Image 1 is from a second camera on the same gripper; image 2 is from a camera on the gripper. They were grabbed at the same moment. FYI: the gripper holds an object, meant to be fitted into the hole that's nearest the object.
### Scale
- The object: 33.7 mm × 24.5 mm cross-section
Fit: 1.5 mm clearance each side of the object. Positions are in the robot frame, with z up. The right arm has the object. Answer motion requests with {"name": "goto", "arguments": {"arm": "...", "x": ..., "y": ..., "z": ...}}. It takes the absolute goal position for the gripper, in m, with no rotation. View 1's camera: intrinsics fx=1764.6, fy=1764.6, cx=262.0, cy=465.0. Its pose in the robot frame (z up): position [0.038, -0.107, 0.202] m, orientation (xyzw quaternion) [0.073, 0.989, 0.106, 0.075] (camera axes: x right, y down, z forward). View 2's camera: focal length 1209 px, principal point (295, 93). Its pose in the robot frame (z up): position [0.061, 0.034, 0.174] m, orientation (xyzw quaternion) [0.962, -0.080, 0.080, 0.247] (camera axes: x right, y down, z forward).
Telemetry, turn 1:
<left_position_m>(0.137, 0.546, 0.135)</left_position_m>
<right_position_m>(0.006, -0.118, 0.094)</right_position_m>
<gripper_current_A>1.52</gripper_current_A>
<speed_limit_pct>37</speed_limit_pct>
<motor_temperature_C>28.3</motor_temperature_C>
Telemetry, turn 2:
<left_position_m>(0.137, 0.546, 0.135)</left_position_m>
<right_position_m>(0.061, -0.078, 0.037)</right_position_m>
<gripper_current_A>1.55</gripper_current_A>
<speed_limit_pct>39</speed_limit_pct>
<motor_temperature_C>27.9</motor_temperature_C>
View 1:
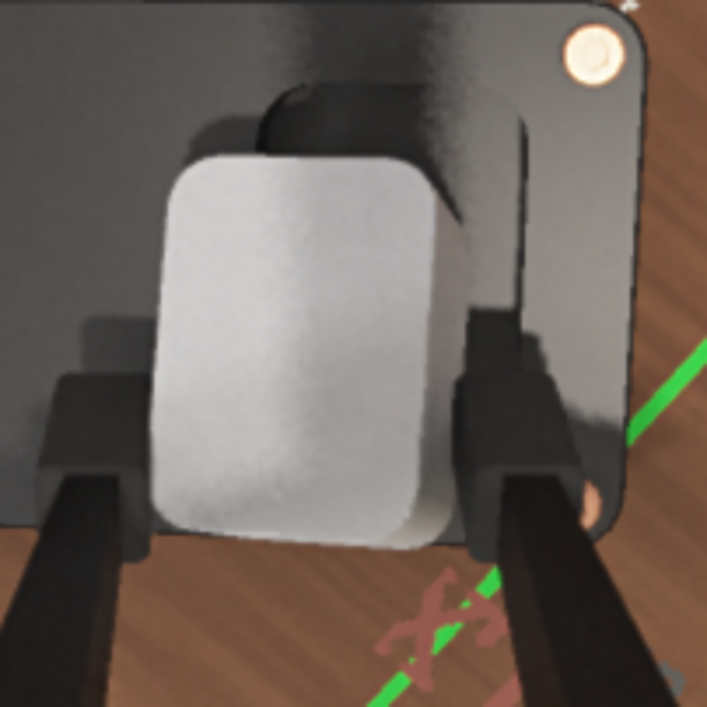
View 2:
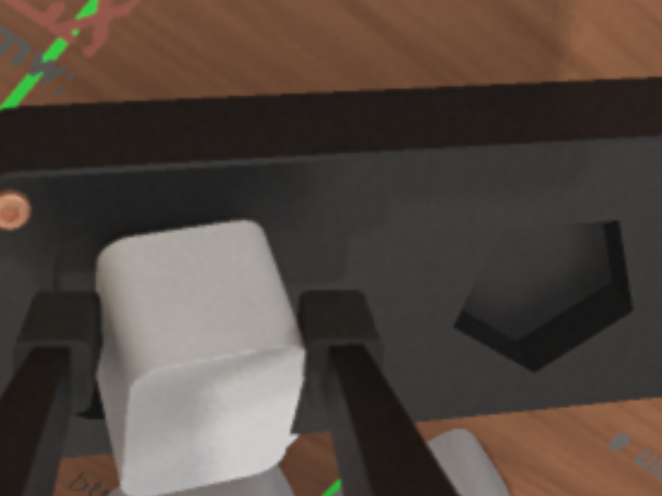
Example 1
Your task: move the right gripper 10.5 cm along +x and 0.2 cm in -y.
{"name": "goto", "arguments": {"arm": "right", "x": 0.166, "y": -0.080, "z": 0.037}}
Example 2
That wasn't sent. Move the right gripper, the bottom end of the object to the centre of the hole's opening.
{"name": "goto", "arguments": {"arm": "right", "x": 0.055, "y": -0.087, "z": 0.030}}
